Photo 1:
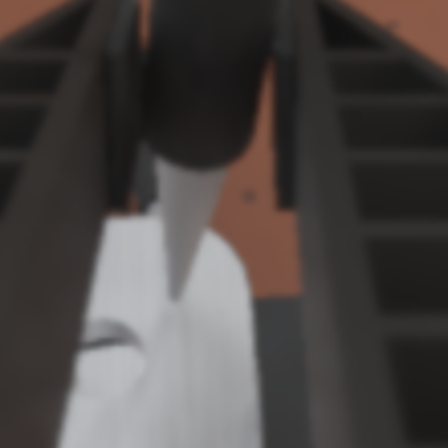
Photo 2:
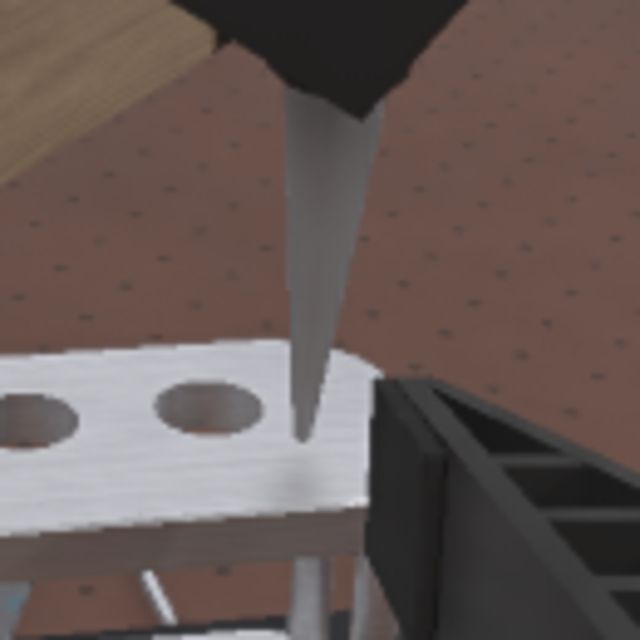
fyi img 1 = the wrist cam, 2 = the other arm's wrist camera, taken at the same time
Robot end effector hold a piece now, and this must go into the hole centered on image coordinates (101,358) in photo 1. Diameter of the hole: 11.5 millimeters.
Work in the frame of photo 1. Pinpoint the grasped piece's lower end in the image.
(174, 296)
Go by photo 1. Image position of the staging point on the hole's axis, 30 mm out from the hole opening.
(81, 244)
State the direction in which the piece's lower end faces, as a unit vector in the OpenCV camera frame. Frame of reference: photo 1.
[-0.10, 0.58, 0.81]
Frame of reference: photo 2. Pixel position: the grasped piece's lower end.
(301, 436)
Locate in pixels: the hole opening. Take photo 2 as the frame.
(208, 407)
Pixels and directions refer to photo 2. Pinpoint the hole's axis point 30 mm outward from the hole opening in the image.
(219, 139)
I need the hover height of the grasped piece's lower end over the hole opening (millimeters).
1.9 mm
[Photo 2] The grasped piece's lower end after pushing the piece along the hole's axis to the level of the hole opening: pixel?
(300, 452)
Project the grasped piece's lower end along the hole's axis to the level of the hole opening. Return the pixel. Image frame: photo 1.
(175, 302)
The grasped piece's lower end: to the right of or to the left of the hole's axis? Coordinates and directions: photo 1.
Right
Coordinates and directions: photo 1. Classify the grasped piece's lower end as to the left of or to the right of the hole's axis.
Right
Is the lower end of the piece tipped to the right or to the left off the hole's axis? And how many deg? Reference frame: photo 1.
Left, 6 degrees
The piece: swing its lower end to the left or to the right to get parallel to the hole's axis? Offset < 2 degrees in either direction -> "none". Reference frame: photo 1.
Right
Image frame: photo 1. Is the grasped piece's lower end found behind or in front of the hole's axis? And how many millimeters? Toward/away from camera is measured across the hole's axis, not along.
Behind, 6.5 mm
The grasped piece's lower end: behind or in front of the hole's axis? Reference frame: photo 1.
Behind
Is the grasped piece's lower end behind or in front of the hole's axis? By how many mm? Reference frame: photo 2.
In front, 7.8 mm
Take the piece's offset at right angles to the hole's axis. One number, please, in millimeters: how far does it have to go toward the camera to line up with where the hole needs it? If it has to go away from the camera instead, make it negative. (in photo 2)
-7.8 mm
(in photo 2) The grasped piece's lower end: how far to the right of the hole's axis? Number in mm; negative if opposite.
9.6
